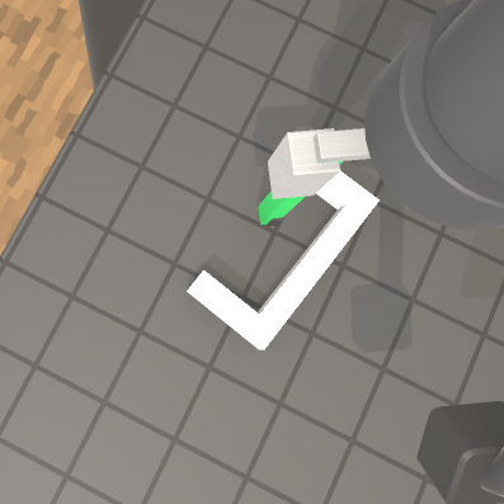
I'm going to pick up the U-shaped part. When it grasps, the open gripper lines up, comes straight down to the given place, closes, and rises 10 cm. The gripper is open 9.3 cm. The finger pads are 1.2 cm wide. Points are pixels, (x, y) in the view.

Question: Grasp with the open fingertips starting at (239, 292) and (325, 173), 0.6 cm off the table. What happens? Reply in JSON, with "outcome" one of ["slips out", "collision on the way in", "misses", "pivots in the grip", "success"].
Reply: {"outcome": "collision on the way in"}
